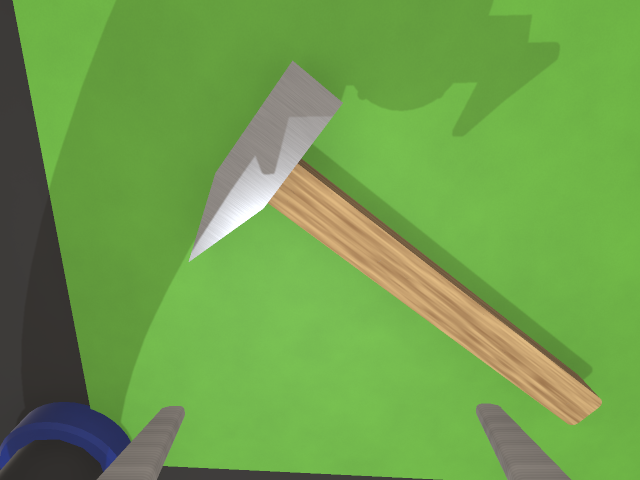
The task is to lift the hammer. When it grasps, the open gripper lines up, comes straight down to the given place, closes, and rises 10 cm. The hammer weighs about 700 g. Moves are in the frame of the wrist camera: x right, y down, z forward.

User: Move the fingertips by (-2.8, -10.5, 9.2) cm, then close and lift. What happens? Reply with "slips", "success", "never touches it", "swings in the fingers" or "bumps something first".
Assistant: swings in the fingers

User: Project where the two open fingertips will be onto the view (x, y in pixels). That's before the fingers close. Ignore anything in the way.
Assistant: (193, 132) and (350, 129)

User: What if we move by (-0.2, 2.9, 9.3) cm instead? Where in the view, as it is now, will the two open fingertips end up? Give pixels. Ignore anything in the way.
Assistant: (243, 388) and (399, 387)

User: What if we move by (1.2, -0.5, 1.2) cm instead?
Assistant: (237, 377) and (500, 375)

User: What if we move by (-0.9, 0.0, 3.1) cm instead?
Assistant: (190, 373) and (417, 371)

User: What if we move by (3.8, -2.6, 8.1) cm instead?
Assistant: (319, 284) and (486, 282)

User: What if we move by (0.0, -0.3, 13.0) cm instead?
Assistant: (258, 313) and (390, 312)
